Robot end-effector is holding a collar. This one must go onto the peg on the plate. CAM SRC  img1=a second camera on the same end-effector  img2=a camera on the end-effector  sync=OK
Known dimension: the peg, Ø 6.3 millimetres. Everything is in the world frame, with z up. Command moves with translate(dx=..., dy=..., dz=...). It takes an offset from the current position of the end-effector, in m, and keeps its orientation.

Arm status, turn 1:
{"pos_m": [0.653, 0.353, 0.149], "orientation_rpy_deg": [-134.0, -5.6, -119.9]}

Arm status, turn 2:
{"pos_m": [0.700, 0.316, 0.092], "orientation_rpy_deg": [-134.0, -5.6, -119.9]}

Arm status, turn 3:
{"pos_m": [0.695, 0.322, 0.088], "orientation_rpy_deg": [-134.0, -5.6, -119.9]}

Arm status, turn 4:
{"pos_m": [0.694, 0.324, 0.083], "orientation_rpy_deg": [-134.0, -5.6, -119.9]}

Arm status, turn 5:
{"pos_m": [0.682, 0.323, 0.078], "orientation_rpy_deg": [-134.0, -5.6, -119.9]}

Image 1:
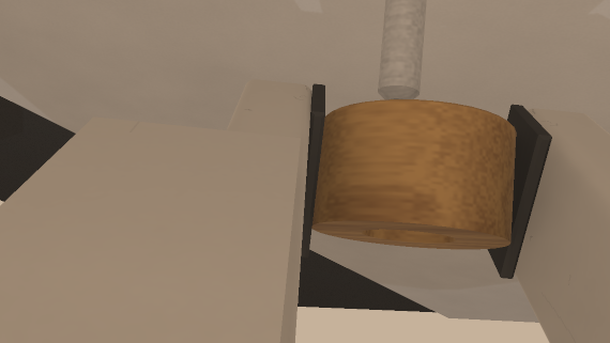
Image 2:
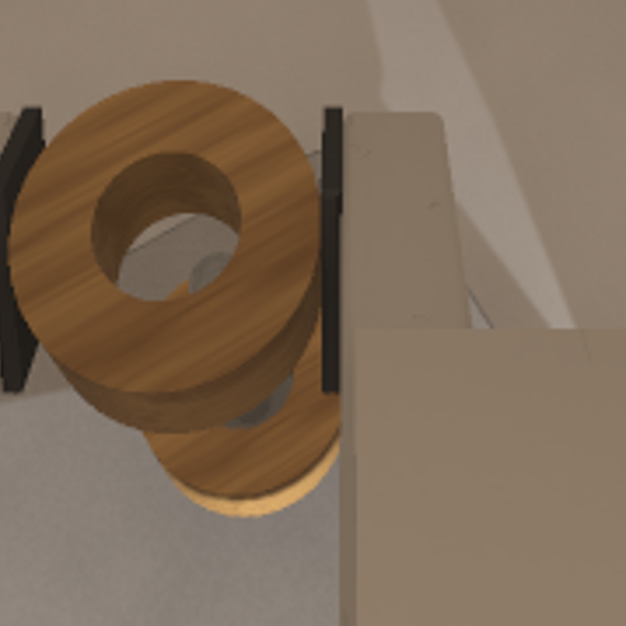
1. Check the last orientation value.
[-134.0, -5.6, -119.9]
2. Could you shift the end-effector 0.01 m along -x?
translate(dx=-0.010, dy=0.000, dz=0.000)
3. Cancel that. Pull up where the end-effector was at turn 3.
[0.695, 0.322, 0.088]
